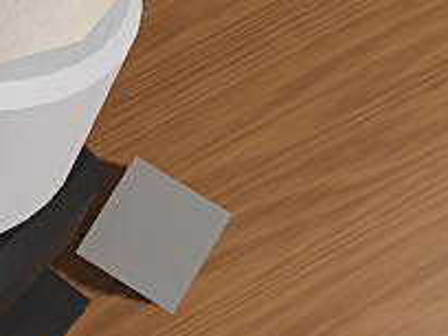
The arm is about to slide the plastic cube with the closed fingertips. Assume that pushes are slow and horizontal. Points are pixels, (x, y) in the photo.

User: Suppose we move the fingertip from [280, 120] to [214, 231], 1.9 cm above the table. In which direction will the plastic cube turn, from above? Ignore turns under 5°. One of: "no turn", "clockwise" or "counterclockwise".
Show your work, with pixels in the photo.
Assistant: In the photo, it goes mostly down.
The center of mass is at [155, 236].
The push's line passes right of the center of mass.
Pushing down, right of the center of mass, turns it clockwise.
Answer: clockwise
